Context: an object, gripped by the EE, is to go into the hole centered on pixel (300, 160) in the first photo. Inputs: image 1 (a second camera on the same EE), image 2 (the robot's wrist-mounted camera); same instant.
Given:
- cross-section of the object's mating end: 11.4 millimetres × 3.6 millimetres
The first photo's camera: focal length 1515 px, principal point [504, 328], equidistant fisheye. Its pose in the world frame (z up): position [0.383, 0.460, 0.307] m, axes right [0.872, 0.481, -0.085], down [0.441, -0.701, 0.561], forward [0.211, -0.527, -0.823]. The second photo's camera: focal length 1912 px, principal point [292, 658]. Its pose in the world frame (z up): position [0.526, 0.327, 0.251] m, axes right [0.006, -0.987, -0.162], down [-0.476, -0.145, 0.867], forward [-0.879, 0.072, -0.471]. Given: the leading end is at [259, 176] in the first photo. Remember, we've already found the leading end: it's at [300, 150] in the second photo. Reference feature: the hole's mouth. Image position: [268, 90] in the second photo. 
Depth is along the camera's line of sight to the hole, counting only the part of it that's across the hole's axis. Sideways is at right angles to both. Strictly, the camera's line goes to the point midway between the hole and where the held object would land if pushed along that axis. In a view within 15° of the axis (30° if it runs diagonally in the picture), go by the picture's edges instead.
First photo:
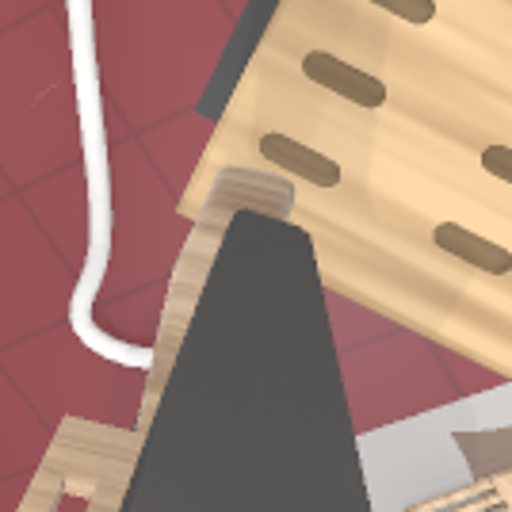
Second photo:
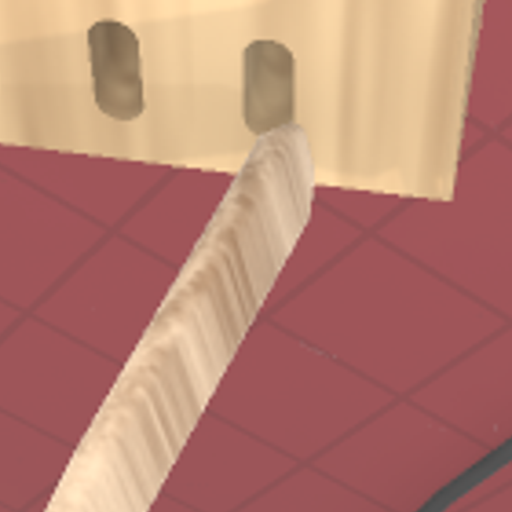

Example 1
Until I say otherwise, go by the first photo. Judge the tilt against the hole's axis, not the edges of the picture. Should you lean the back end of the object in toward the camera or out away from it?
away
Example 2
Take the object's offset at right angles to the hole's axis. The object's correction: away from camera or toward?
Toward the camera.
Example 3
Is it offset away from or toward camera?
Away
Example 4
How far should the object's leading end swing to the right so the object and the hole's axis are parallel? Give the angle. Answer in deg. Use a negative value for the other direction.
1
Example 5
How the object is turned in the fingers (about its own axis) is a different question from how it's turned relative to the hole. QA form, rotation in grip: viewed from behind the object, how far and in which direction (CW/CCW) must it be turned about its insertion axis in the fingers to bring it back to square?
13° CW
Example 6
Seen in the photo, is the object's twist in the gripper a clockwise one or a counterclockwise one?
It's a counterclockwise twist.
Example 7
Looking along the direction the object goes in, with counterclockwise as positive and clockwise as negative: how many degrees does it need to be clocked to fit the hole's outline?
-13°
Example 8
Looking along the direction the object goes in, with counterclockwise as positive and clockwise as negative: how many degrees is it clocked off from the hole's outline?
13°
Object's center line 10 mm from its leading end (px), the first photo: [251, 197]
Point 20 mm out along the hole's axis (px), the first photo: [270, 230]
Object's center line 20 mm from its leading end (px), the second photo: [215, 300]
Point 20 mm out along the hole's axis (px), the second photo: [231, 252]
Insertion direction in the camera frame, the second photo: [0.16, -0.87, 0.47]
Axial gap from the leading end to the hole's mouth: 3.1 mm
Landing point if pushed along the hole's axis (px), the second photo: [305, 126]
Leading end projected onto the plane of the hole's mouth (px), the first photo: [264, 166]
